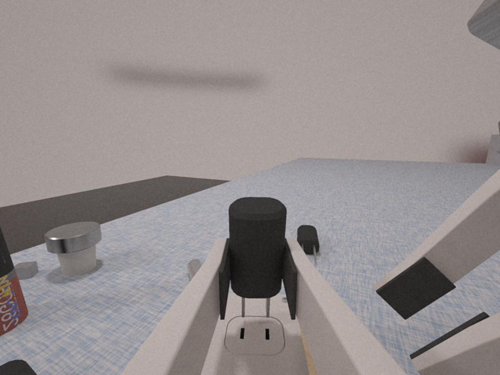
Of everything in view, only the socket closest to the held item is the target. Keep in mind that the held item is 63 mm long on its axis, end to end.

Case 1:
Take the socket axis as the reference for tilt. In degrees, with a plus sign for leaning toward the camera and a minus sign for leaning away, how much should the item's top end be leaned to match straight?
-9.2°
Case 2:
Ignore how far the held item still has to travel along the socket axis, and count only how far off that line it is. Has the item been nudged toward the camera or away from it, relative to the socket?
Away from it
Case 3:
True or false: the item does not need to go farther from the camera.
True
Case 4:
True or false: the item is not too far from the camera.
False
